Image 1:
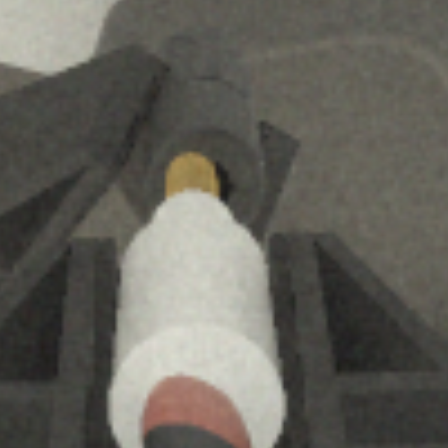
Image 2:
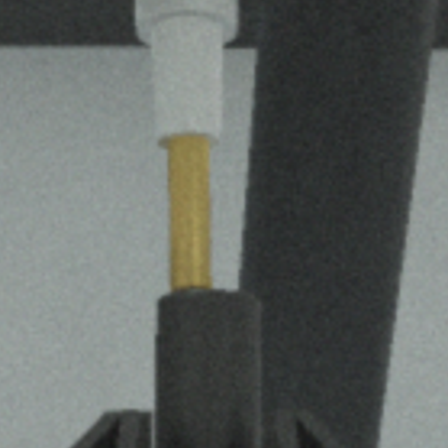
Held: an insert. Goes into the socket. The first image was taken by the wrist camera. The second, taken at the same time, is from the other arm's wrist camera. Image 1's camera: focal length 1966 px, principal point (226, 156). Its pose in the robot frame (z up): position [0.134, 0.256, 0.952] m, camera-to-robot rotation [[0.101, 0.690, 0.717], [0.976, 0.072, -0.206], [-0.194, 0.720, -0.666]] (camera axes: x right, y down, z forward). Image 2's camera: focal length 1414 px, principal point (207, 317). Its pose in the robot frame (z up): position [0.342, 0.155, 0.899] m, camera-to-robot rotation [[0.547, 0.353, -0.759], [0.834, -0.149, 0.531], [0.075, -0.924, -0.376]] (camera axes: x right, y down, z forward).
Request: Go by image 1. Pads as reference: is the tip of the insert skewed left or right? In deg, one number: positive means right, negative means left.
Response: 0
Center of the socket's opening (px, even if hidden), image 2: (207, 298)
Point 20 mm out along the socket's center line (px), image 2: (207, 85)
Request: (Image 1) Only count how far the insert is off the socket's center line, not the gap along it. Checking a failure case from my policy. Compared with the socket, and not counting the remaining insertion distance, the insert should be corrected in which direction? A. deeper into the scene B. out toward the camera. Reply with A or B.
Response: A
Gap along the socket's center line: 0.8 mm
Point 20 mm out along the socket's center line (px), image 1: (210, 277)
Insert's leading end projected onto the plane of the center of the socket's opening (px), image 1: (191, 173)
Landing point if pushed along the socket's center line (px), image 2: (190, 299)
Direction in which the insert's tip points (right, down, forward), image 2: [0.02, 0.98, -0.21]
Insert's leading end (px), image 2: (190, 291)
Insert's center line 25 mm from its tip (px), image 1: (193, 279)
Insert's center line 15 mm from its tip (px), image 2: (188, 132)
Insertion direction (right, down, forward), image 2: [0.00, 0.98, -0.18]
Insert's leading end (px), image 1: (191, 176)
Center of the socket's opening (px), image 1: (205, 187)
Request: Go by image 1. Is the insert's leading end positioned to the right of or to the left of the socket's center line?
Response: Left
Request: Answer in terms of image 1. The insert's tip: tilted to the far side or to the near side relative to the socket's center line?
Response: Far side
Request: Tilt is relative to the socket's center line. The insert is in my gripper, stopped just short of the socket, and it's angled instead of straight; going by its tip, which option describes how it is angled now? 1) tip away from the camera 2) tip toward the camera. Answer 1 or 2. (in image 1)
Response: 1
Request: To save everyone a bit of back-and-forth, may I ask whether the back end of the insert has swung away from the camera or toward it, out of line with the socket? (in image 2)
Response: Away
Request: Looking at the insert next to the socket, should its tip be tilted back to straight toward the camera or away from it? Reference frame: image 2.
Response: Its tip should be tilted back away from the camera.
